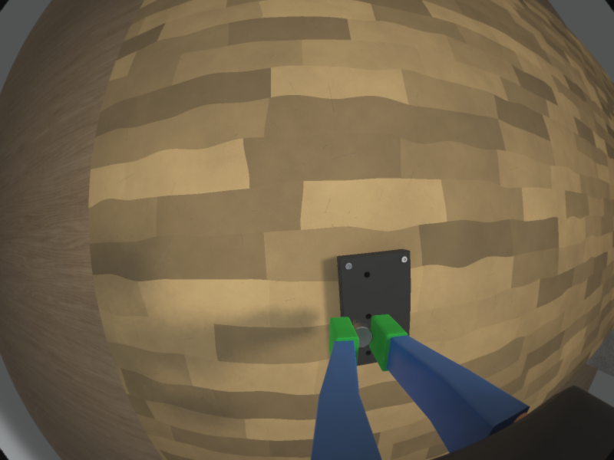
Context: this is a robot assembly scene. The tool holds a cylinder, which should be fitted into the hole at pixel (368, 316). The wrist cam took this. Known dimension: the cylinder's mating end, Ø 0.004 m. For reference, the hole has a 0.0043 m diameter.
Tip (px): (355, 321)
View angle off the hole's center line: 28°
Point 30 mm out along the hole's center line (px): (382, 334)
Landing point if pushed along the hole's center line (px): (351, 314)

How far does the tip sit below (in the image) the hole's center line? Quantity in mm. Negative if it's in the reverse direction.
-3

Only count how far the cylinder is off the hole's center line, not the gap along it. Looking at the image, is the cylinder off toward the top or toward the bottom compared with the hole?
It's off toward the top of the image.

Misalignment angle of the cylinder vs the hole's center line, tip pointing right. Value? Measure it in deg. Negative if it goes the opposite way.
6

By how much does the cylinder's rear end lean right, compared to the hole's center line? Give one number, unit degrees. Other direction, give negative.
-6

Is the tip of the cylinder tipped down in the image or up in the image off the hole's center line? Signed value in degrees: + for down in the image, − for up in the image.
4

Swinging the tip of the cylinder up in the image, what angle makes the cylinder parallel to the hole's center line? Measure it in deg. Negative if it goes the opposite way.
4
